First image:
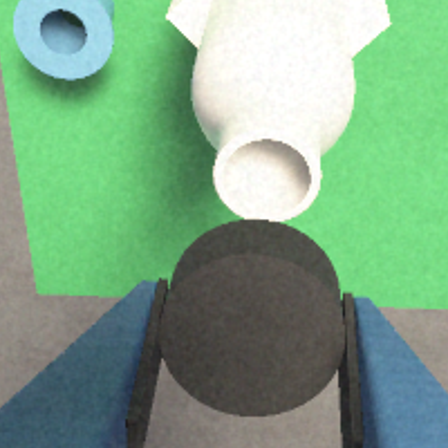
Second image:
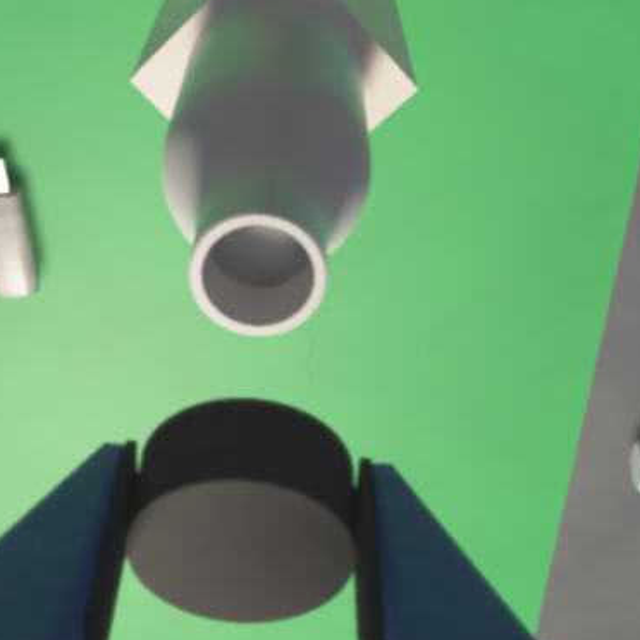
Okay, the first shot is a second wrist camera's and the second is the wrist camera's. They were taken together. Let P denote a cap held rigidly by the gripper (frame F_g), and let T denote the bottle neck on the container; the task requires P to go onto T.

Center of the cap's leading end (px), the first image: x=255, y=296
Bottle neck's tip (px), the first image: x=266, y=178
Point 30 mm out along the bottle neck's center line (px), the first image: x=260, y=268
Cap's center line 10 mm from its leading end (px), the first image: x=252, y=329
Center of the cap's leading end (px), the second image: x=246, y=472
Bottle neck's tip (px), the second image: x=257, y=277
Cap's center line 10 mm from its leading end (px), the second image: x=242, y=537
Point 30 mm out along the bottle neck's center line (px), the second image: x=248, y=386
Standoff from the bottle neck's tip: 0.0428 m
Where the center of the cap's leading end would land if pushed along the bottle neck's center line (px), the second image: x=259, y=299
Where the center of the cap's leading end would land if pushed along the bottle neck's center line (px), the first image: x=265, y=161
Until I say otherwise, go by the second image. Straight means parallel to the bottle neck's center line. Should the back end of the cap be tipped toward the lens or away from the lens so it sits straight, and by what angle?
Toward the lens, 10°
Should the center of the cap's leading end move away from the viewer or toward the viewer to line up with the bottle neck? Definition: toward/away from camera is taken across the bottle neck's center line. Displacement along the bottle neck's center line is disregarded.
Toward
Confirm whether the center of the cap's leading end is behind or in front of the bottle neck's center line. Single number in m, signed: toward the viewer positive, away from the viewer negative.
-0.0038
